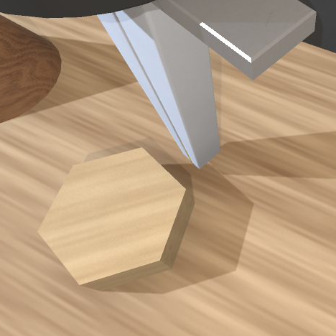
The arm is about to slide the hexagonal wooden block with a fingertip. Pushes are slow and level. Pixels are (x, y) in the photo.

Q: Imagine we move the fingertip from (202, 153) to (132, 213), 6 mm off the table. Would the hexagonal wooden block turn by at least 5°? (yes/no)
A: no
